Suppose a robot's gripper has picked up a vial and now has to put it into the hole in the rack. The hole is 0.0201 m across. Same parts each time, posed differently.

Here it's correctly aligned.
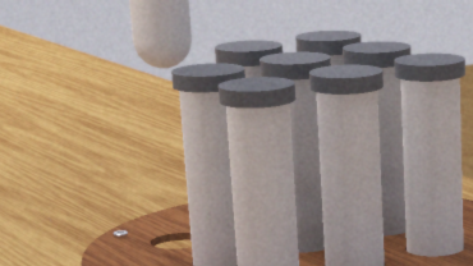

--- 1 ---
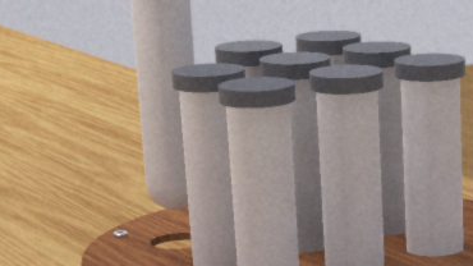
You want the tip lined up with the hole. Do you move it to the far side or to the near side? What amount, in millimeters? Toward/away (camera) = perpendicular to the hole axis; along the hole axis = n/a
0.1 mm to the near side
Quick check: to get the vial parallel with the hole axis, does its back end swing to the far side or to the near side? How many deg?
0°
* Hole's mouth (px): (179, 240)

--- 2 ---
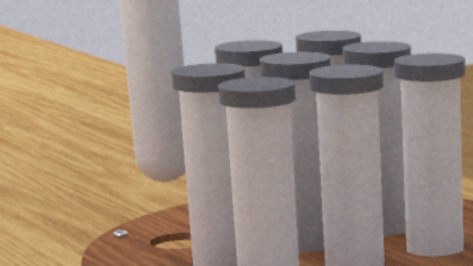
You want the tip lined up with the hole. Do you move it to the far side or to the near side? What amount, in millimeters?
5.4 mm to the near side
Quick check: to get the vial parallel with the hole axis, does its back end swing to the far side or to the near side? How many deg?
0°
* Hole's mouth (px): (179, 240)

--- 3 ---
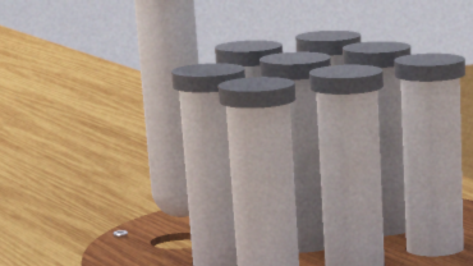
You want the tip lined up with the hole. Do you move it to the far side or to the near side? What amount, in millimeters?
0.7 mm to the far side
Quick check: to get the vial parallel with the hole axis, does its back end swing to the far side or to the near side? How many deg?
0°
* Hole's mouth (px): (179, 240)

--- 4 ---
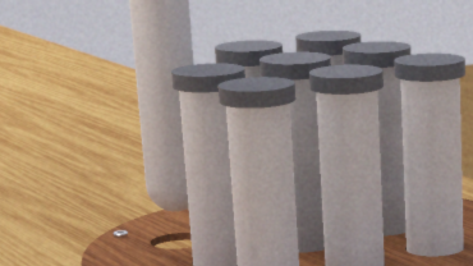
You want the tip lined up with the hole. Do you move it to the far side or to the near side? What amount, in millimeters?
0.1 mm to the far side
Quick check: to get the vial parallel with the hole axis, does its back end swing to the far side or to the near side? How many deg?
0°
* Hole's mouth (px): (179, 240)

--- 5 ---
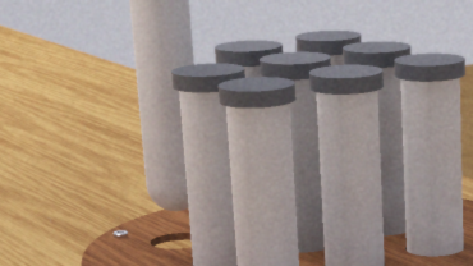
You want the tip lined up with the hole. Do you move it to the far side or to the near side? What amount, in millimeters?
0.3 mm to the near side
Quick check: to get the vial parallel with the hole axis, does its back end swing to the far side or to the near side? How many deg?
0°
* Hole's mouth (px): (179, 240)

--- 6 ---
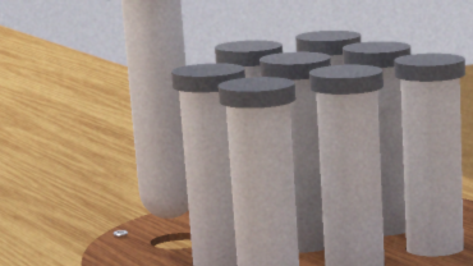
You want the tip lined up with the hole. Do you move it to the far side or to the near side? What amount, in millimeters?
2.0 mm to the near side
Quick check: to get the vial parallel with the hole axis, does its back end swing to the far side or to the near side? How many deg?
0°
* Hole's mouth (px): (179, 240)

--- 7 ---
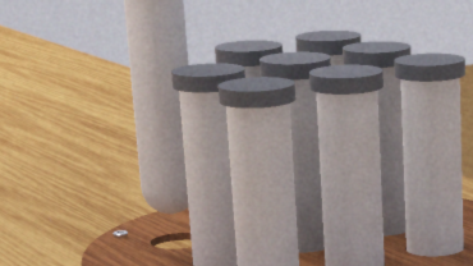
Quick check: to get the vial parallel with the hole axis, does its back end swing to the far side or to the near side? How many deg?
0°
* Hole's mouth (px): (179, 240)
